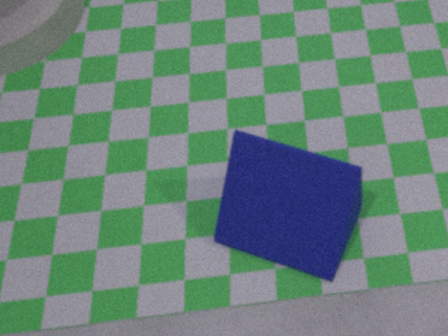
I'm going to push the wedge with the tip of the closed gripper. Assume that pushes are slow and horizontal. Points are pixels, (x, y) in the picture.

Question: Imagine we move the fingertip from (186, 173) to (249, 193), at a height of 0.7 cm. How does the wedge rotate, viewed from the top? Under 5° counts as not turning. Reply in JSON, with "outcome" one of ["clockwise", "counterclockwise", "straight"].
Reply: {"outcome": "straight"}
